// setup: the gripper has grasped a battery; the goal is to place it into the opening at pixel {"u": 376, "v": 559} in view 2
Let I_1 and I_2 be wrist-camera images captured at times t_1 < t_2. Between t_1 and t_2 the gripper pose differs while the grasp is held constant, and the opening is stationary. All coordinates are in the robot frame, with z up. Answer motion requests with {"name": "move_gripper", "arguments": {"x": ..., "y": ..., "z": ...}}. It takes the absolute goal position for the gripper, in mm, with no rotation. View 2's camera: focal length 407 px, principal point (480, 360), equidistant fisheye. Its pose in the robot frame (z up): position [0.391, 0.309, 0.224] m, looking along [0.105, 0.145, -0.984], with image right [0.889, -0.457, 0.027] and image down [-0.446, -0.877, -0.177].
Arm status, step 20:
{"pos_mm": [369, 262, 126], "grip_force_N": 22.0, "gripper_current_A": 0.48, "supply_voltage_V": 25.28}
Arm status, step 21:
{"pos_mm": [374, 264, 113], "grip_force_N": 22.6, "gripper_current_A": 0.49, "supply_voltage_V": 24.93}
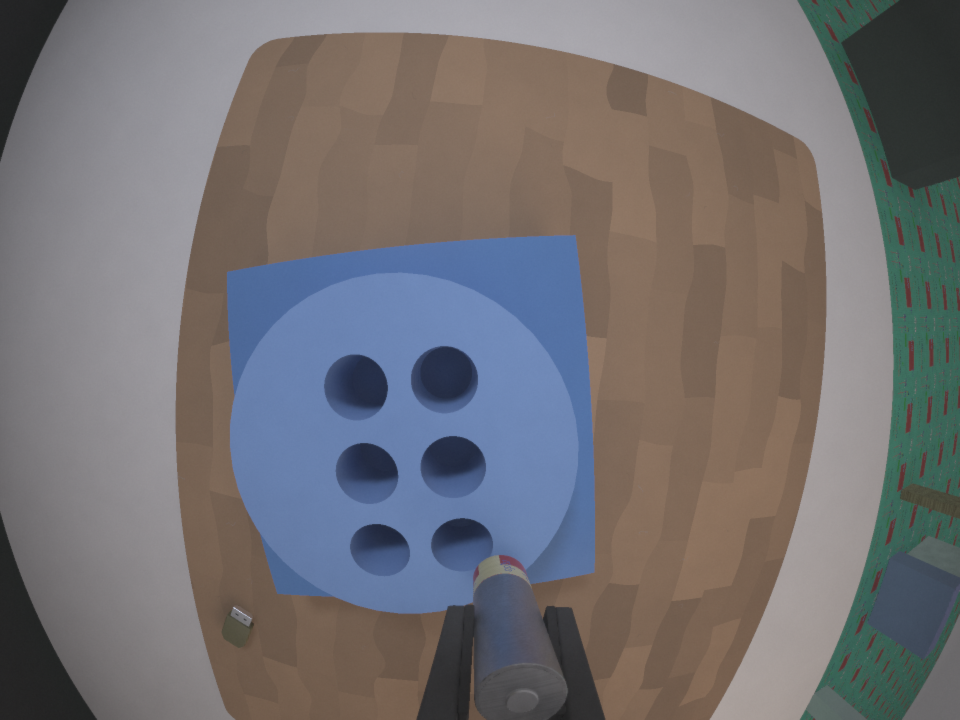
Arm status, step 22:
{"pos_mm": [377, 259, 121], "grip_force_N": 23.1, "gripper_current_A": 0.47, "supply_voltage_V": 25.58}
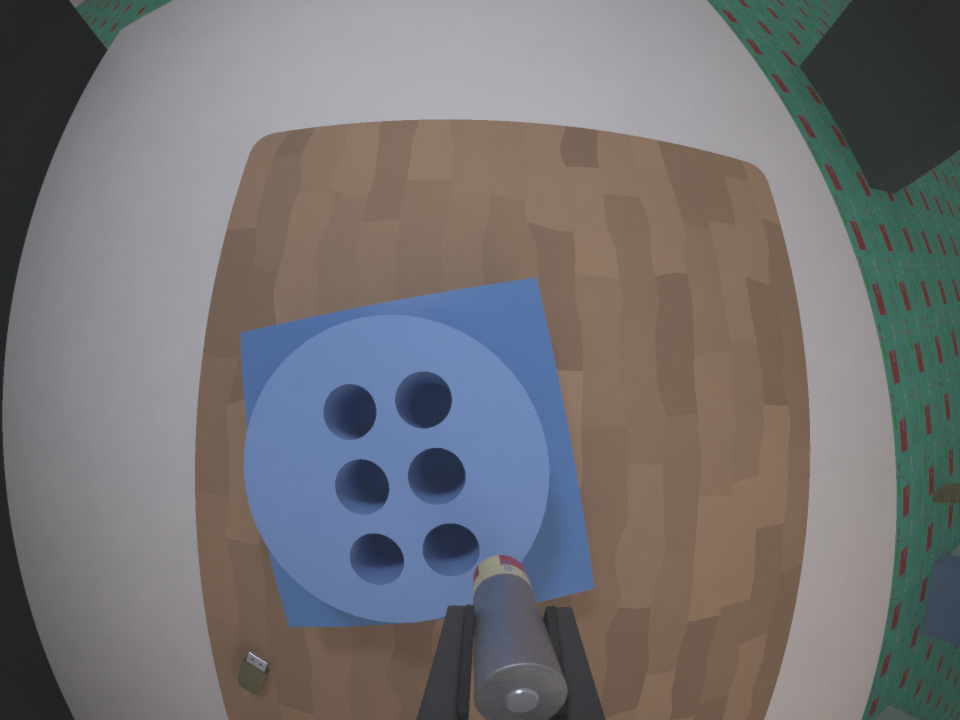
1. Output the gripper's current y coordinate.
259

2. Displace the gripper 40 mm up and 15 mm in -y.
{"name": "move_gripper", "arguments": {"x": 377, "y": 244, "z": 161}}

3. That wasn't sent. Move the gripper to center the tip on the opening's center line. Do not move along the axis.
{"name": "move_gripper", "arguments": {"x": 339, "y": 281, "z": 121}}
